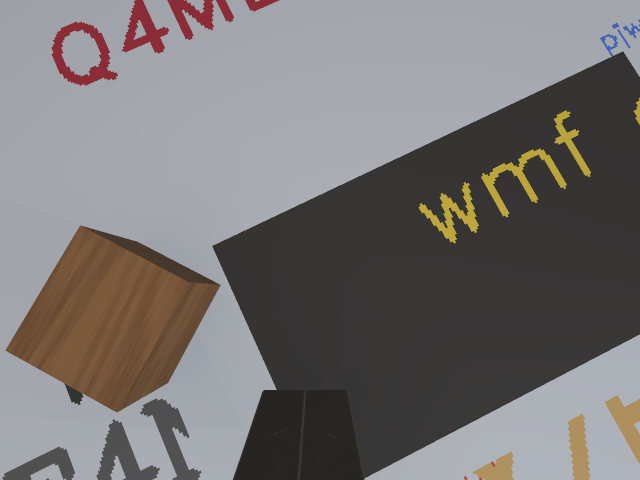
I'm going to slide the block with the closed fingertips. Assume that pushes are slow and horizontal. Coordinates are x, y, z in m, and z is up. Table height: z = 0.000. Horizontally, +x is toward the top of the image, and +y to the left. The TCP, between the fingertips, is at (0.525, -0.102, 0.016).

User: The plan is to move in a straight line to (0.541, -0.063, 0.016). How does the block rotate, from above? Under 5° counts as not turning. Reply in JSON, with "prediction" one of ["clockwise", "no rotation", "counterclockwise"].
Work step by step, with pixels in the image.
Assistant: The push goes from (305, 434) to (141, 364).
In the image, it goes mostly left.
The center of mass is at (128, 312). Projected to the push's height, it's at (123, 313).
The push's line passes below the center of mass.
Pushing left, below the center of mass, turns it clockwise.
Answer: {"prediction": "clockwise"}

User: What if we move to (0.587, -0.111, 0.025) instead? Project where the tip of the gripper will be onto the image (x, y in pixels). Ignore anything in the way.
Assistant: (342, 168)

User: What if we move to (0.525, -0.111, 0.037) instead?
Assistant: (349, 475)

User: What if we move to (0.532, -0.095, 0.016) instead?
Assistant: (273, 405)
